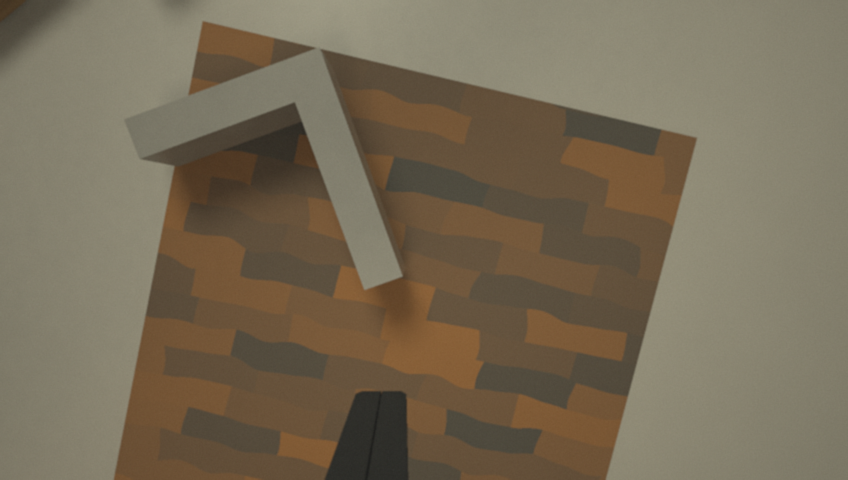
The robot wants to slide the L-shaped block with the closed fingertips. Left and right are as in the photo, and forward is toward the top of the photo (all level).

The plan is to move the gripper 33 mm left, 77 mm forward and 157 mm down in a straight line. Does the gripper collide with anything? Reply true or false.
true
